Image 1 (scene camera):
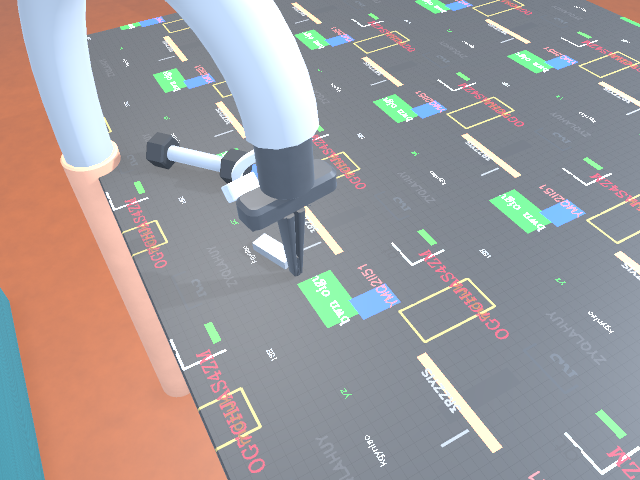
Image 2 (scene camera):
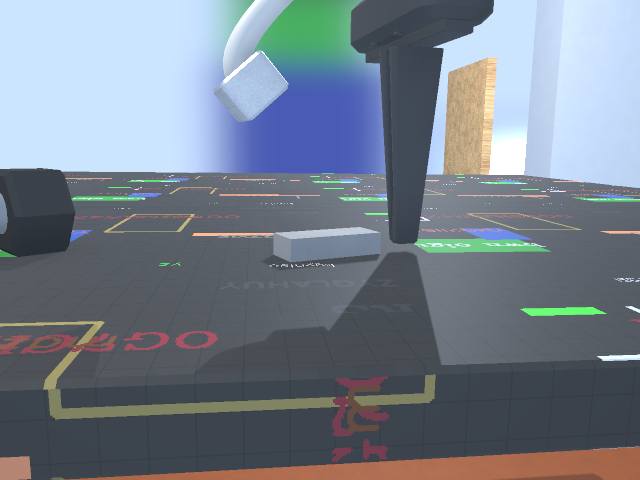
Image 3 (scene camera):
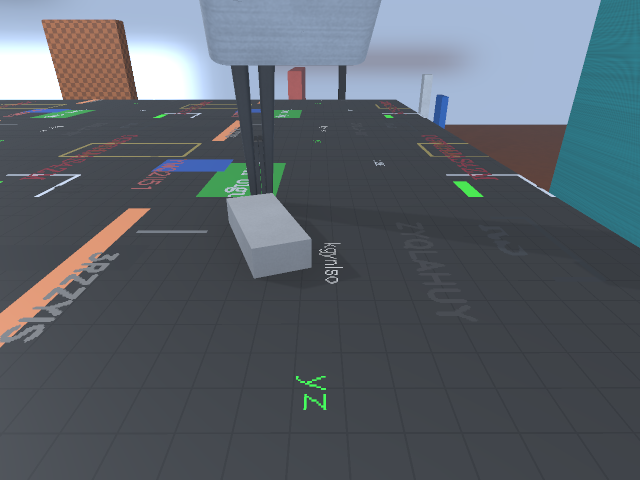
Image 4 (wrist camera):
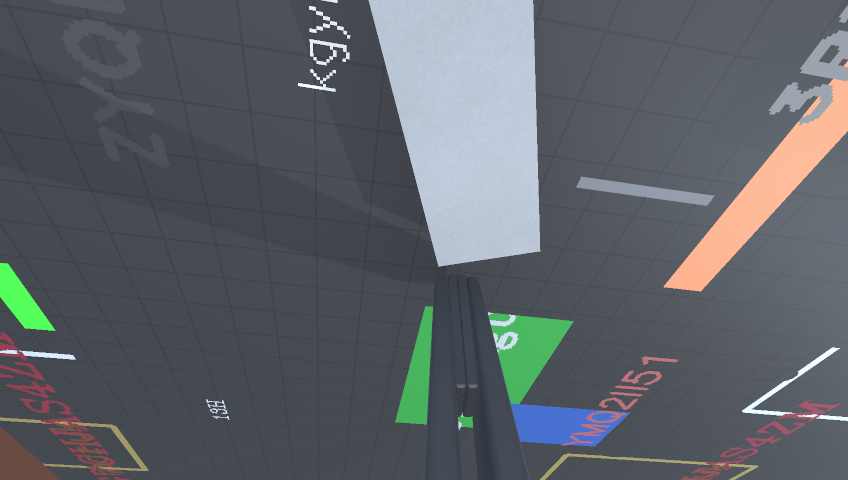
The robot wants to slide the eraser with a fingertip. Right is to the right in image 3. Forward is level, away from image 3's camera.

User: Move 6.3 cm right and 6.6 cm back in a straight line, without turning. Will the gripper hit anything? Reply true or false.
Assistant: true
